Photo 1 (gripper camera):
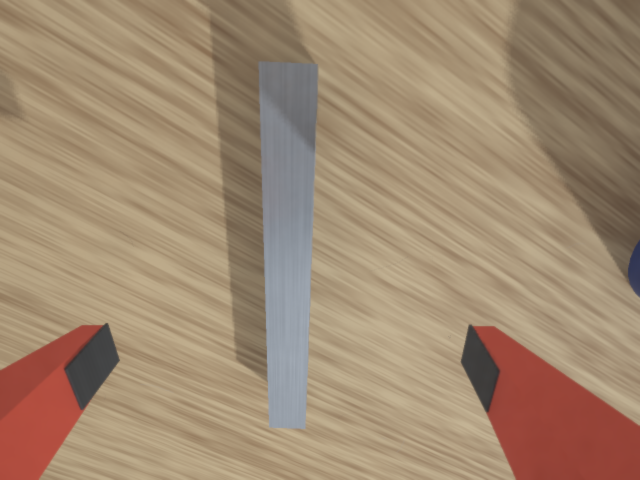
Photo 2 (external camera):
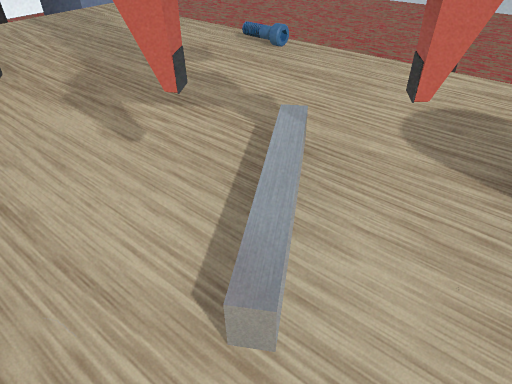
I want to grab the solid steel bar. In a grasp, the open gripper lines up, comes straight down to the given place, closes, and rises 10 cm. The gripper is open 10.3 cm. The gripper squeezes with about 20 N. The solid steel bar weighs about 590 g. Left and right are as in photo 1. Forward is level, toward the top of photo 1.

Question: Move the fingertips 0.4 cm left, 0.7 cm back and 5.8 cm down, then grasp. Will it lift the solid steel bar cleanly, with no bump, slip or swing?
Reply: Yes.
